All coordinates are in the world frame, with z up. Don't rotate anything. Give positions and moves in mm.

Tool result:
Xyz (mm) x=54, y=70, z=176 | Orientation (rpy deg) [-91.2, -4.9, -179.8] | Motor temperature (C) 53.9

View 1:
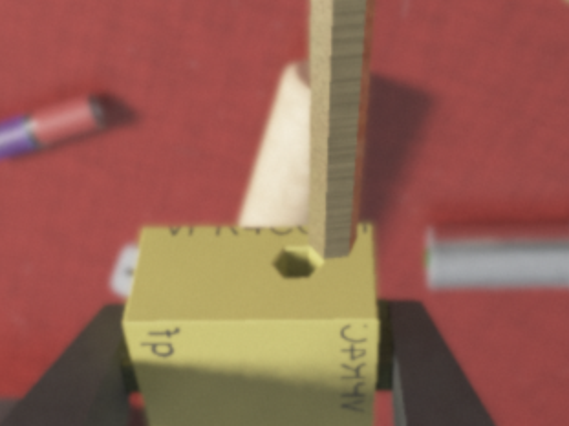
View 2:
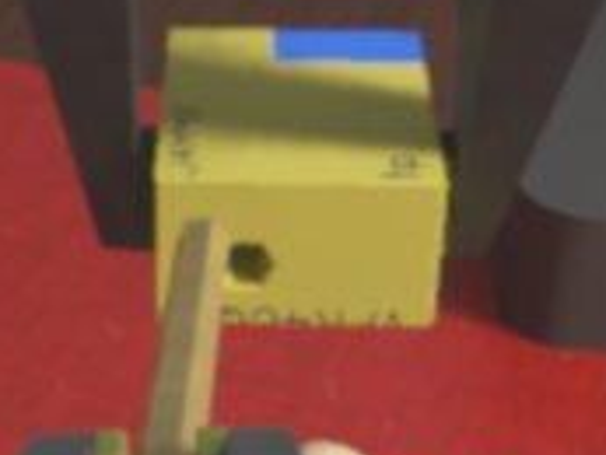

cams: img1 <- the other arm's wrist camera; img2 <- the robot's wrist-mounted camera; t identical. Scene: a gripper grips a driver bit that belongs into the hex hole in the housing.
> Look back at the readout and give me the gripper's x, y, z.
x=54, y=70, z=176
